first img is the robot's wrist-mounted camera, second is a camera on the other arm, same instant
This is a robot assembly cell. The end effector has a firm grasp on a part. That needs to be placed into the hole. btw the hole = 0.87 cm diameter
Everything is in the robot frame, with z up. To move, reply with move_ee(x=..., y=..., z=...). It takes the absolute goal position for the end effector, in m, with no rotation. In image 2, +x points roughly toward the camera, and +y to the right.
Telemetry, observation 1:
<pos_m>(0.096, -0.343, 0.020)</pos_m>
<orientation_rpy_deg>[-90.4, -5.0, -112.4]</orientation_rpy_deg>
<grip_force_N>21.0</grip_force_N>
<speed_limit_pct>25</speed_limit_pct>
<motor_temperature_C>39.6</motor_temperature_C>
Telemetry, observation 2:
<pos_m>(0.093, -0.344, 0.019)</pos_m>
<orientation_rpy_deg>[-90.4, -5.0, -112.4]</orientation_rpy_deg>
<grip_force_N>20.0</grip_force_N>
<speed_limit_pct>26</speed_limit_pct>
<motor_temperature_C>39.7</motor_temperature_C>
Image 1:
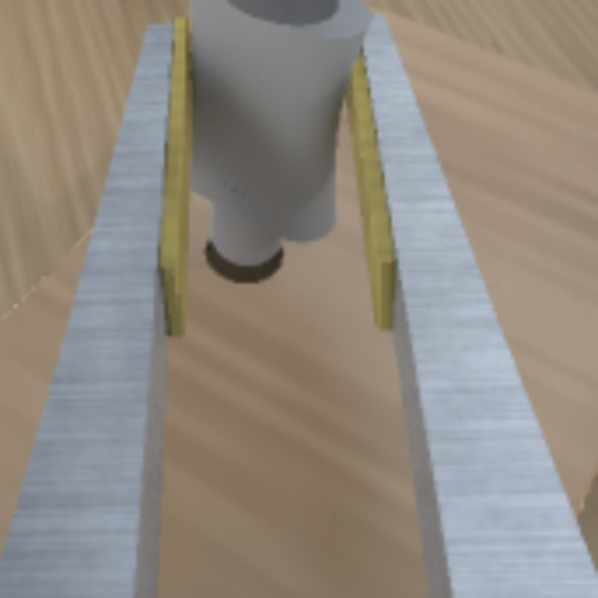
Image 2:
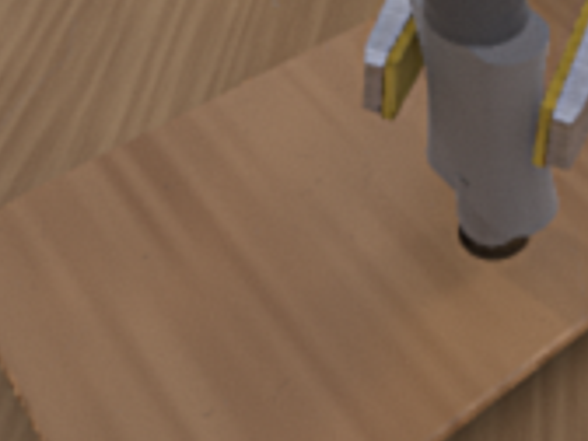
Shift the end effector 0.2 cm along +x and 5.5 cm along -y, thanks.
move_ee(x=0.095, y=-0.399, z=0.019)
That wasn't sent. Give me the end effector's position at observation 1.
(0.096, -0.343, 0.020)
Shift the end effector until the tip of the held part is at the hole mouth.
move_ee(x=0.093, y=-0.344, z=0.017)
